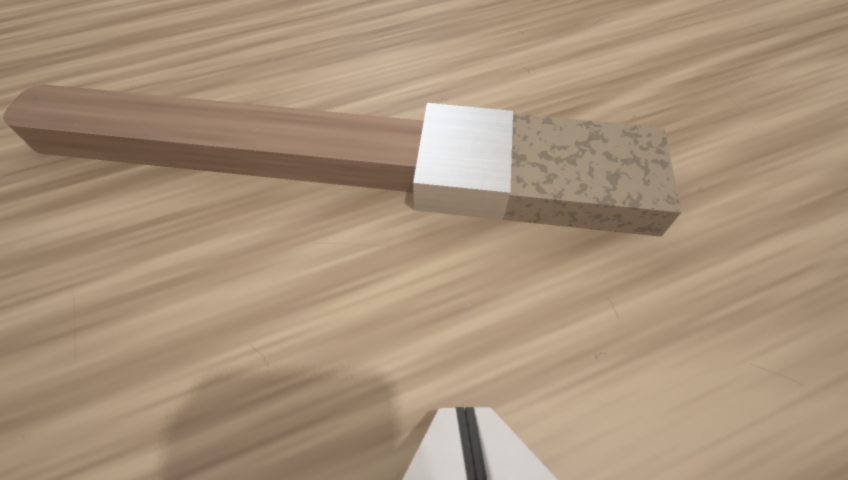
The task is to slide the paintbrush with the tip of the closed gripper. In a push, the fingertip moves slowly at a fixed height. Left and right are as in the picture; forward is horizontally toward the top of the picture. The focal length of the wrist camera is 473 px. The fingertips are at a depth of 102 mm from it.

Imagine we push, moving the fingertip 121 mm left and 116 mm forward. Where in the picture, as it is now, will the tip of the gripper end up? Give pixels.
(95, 59)

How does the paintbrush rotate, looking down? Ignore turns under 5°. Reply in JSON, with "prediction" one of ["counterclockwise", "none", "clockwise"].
{"prediction": "clockwise"}
